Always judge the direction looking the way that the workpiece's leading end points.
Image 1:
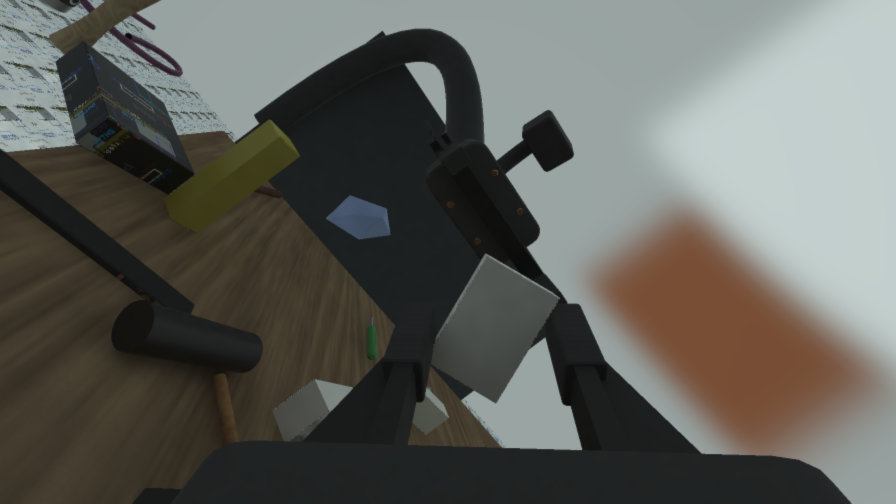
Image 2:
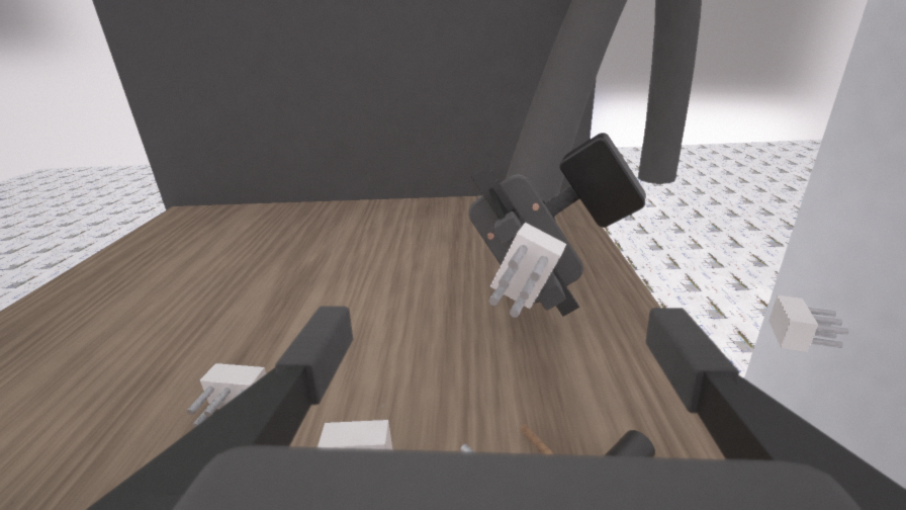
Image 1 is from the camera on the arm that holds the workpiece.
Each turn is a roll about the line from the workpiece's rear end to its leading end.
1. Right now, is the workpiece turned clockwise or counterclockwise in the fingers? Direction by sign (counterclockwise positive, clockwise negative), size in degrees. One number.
-31
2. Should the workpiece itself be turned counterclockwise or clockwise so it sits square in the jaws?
counterclockwise
